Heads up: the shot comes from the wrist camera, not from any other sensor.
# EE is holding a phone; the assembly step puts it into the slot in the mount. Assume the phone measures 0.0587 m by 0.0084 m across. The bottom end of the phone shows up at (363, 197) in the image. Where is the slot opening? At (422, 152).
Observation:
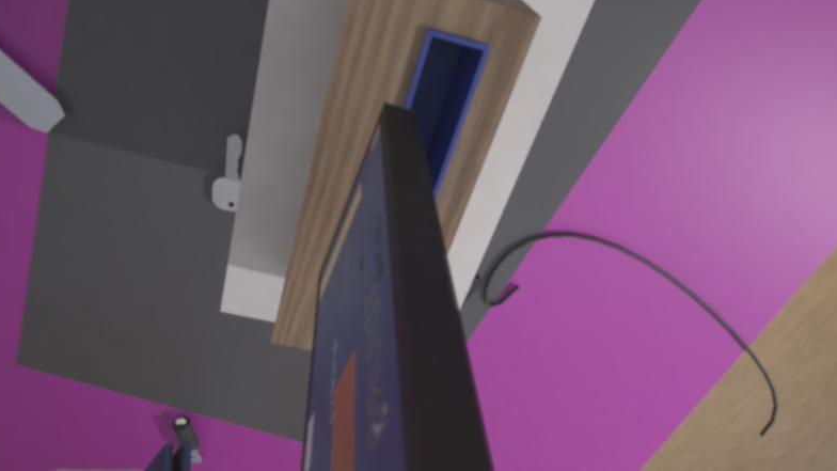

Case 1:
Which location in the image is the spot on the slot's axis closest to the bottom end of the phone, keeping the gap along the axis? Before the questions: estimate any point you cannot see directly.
(423, 167)
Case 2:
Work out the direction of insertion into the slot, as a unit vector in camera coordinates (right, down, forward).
[0.00, -0.48, 0.88]
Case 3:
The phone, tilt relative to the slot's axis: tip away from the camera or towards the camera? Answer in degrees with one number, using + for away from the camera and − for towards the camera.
-3
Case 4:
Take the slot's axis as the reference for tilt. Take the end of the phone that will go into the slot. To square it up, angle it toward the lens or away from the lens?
Away from the lens
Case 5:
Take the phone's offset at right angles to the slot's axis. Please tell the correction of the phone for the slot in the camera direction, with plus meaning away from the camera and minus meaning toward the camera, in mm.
-9.5 mm
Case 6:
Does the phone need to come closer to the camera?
Yes.
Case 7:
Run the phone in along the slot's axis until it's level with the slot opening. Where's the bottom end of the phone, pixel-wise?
(364, 181)
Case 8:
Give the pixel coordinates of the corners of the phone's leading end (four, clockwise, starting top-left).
(387, 106), (408, 112), (342, 273), (325, 268)
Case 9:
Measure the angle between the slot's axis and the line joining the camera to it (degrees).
26°
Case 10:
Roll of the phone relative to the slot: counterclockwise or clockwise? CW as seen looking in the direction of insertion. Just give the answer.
Clockwise
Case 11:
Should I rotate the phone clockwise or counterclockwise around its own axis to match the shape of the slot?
Counterclockwise
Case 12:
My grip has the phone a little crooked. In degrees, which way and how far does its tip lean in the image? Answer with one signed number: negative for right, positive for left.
3°
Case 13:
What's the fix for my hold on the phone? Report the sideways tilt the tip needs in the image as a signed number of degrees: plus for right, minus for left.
3°
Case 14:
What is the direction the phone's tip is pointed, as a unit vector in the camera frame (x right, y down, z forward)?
[-0.06, -0.52, 0.85]
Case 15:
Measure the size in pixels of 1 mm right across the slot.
3.5
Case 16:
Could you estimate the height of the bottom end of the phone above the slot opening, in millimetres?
9.4 mm
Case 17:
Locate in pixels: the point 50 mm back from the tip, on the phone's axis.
(364, 334)
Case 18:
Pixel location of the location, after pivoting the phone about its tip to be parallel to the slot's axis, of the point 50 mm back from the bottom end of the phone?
(349, 325)
